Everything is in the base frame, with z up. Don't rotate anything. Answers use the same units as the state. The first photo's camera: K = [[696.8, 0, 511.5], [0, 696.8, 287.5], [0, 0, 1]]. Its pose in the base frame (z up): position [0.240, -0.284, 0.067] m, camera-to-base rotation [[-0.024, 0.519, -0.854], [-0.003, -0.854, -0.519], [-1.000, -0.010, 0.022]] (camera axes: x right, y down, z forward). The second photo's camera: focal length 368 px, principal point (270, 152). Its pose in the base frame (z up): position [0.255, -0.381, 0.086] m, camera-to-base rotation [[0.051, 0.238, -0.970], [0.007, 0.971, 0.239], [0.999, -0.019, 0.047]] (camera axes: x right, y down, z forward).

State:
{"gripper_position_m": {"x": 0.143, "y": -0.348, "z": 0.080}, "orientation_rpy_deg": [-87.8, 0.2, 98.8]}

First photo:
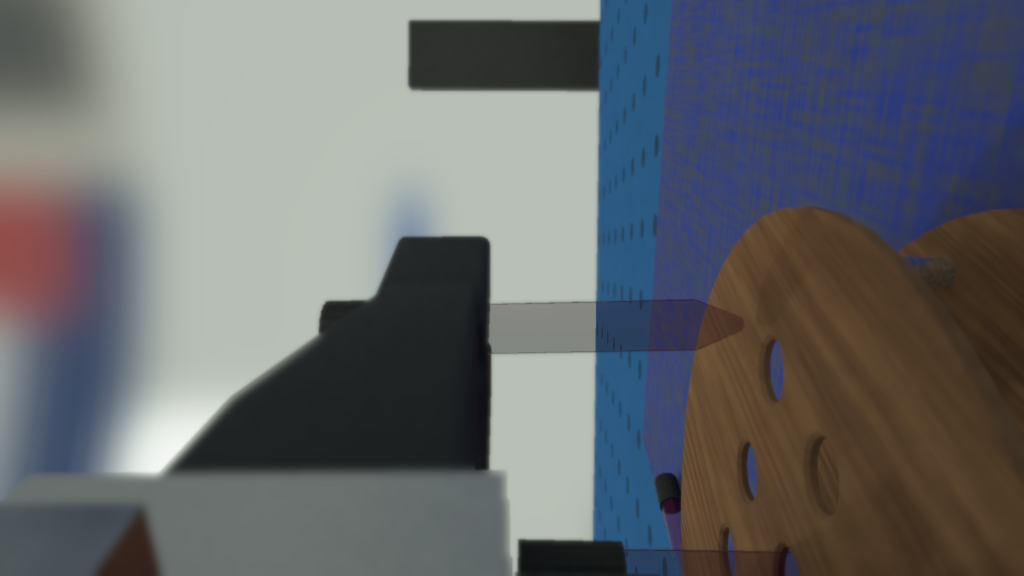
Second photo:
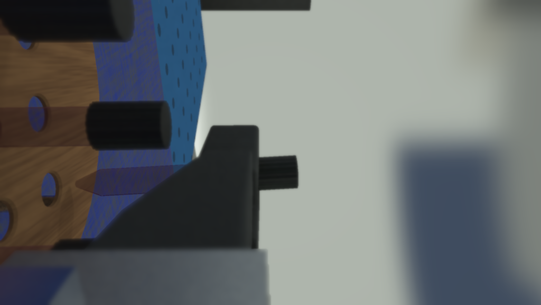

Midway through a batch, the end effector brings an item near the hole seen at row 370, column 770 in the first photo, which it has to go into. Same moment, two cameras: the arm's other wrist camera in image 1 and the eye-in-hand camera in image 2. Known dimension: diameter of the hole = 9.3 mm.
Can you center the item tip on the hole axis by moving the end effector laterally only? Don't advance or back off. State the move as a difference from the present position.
{"x": 0.010, "y": -0.002, "z": 0.000}
